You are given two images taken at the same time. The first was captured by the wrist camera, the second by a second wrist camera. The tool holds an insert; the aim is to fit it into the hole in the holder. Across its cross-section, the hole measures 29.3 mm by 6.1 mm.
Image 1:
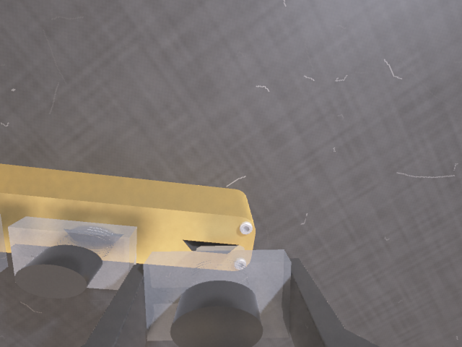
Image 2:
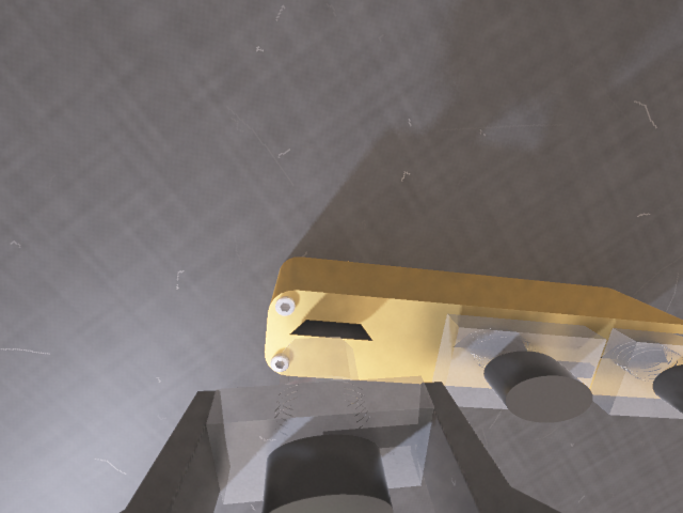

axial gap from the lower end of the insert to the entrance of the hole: 4 mm
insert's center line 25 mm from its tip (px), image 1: (219, 275)
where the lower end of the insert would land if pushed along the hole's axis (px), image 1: (220, 244)
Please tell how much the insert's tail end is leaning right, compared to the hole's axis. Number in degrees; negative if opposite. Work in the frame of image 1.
-1
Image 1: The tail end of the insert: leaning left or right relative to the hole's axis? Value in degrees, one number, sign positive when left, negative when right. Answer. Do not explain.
1
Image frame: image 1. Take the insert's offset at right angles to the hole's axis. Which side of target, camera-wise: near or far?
Near.
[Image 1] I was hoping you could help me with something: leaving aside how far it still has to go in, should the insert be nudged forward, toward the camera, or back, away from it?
back
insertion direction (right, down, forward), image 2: [-0.08, -0.27, 0.96]
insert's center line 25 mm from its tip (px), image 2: (320, 401)
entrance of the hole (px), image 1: (210, 247)
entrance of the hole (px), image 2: (332, 329)
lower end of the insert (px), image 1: (220, 248)
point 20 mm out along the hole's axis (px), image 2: (337, 362)
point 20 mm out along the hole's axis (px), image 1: (208, 273)
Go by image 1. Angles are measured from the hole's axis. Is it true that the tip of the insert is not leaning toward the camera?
Yes
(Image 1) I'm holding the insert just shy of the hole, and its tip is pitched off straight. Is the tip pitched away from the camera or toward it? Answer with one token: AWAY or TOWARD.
AWAY
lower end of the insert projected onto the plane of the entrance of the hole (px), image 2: (317, 335)
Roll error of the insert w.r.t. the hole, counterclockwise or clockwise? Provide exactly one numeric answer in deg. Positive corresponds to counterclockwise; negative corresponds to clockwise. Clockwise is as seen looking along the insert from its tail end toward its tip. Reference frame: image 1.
7
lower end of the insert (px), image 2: (317, 340)
